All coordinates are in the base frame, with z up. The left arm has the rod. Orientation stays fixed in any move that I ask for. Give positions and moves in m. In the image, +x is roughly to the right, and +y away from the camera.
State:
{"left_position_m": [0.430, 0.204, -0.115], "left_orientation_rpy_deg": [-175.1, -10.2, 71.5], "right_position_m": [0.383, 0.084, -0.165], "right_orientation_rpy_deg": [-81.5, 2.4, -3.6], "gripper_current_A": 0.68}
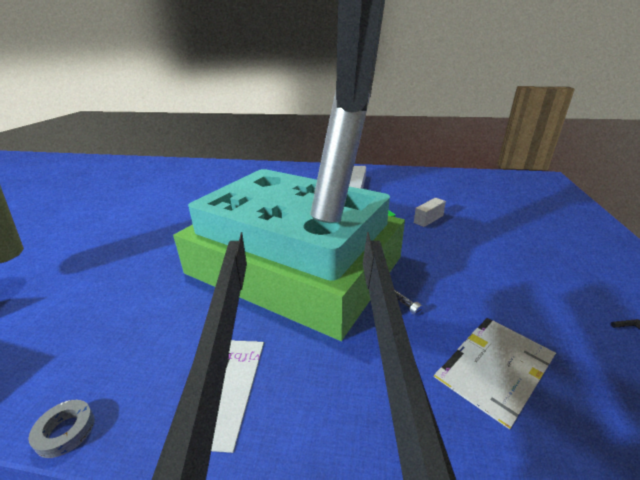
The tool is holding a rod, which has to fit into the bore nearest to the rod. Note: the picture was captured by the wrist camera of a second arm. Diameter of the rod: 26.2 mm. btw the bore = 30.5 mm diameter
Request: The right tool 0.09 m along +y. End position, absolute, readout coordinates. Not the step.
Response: [0.383, 0.174, -0.165]
